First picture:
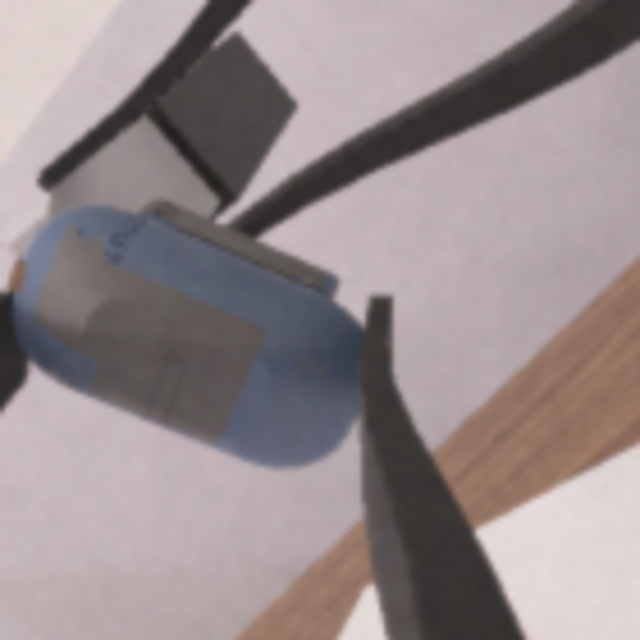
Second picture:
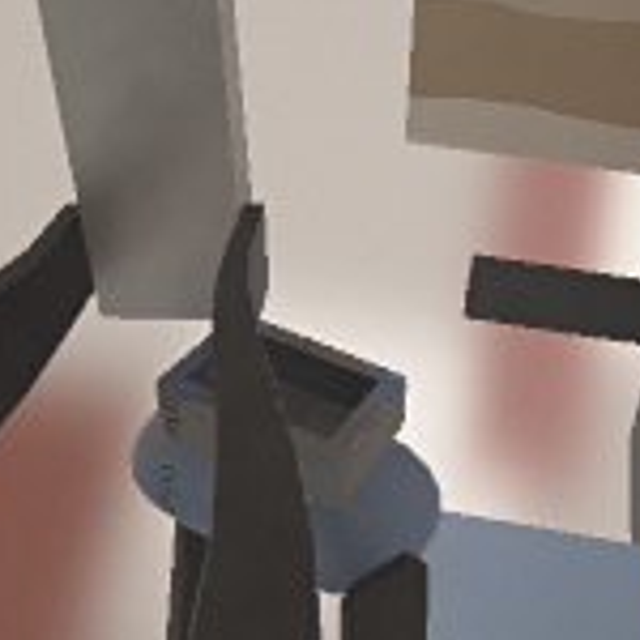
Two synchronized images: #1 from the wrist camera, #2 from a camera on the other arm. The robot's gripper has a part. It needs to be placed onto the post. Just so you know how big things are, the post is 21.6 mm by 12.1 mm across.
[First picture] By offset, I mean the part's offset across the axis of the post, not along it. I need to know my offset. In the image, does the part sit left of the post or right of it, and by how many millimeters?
Right of it, 23.0 mm
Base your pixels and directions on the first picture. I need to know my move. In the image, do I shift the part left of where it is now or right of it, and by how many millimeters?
Left of it, 23.0 mm
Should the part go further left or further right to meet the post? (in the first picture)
left
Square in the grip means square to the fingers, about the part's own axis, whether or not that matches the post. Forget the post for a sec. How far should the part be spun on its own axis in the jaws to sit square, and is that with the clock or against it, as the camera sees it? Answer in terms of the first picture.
24 degrees against the clock
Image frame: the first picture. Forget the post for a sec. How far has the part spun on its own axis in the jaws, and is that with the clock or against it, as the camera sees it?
24 degrees with the clock
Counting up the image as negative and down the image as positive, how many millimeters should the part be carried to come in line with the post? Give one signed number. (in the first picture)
-3.0 mm
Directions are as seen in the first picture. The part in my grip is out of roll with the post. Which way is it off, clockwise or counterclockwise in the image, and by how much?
Counterclockwise, by 28°.
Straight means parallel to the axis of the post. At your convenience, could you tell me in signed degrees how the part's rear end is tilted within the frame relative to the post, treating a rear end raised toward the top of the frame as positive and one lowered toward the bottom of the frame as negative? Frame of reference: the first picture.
+3°
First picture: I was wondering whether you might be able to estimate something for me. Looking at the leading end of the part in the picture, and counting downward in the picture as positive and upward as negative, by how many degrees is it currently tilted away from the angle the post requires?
+3°
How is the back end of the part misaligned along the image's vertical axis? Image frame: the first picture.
Tilted up
